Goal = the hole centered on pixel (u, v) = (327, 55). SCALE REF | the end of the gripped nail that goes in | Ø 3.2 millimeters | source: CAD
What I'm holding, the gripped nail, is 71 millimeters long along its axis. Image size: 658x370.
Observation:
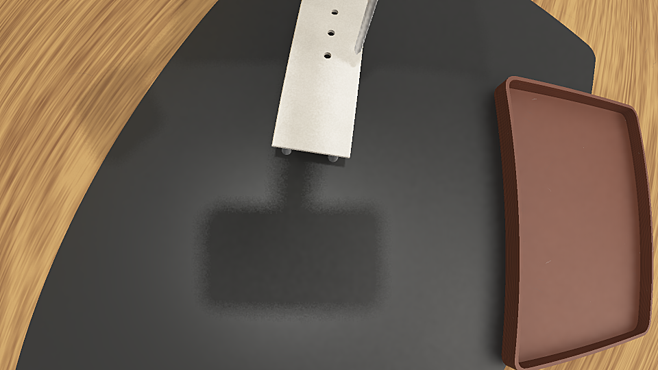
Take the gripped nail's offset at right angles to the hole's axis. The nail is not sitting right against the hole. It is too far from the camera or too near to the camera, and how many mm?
Too near to the camera, by 3.1 mm.
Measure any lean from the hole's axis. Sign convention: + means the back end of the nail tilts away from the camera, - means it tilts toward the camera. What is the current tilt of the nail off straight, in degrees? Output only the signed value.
-3
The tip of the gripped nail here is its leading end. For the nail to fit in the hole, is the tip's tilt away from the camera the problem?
Yes
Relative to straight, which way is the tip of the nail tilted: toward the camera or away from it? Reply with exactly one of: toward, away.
away
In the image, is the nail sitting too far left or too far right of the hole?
Right
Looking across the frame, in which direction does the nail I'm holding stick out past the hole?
To the right.
